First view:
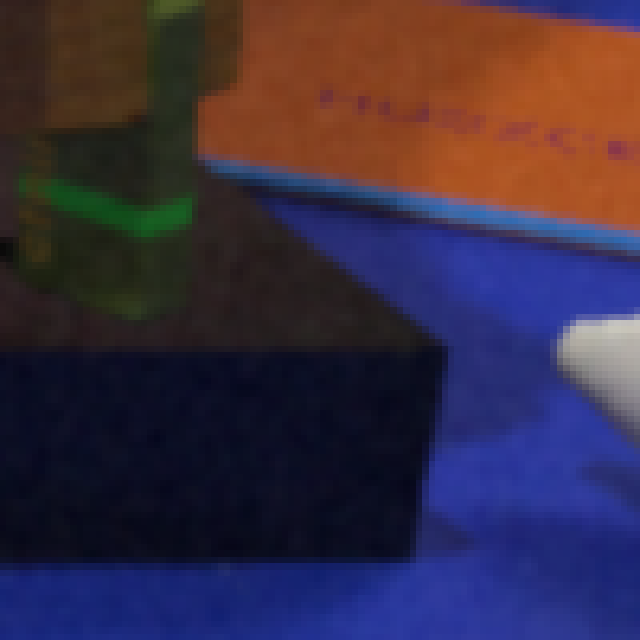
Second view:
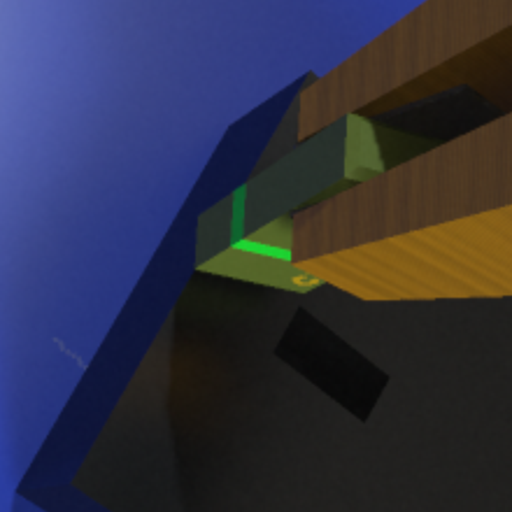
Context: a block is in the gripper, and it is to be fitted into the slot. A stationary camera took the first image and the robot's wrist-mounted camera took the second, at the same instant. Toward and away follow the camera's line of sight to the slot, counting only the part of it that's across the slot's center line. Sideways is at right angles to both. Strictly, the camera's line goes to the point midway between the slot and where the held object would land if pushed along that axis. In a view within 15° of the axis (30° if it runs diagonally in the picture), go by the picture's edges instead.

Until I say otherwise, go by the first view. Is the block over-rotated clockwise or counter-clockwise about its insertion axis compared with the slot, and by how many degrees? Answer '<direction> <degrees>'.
counter-clockwise 25

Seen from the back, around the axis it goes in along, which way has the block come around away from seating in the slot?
Counterclockwise

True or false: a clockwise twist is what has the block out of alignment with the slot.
False

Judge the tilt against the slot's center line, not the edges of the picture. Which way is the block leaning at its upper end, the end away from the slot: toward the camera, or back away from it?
Toward the camera

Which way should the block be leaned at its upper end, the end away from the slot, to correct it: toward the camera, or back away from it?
Back away from it

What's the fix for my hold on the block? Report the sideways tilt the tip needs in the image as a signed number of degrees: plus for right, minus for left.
-5°

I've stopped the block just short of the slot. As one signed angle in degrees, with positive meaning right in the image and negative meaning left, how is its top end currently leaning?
-5°

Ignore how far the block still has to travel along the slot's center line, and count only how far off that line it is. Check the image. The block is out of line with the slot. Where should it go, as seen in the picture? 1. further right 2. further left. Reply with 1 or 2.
2

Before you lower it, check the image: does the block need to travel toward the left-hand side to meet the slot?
Yes

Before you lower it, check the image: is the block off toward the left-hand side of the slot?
No

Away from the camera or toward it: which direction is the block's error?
Toward the camera.

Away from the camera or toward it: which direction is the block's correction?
Away from the camera.
